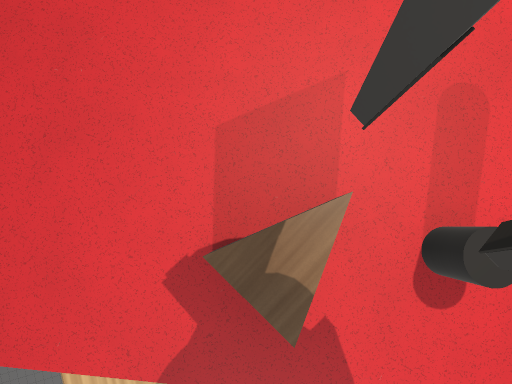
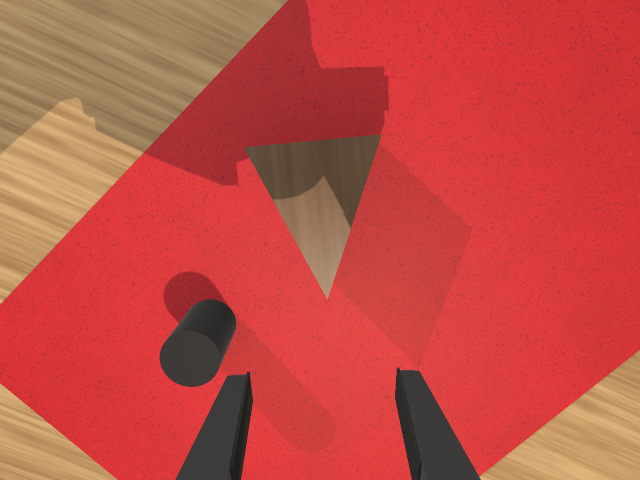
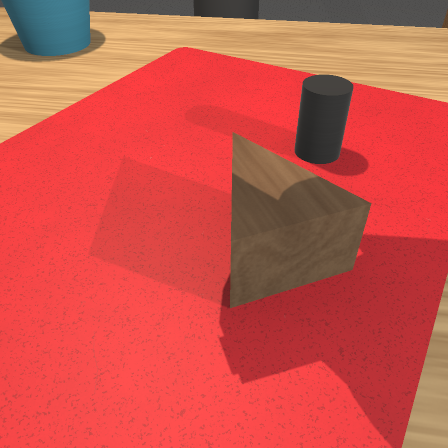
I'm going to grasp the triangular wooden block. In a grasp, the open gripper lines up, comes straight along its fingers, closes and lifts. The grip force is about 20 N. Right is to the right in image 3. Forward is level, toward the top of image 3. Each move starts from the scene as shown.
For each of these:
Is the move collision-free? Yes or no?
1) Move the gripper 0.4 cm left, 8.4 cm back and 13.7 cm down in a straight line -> No
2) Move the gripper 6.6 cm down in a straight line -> Yes
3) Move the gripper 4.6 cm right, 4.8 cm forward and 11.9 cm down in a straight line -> No
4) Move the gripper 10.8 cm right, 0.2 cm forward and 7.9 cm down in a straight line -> Yes
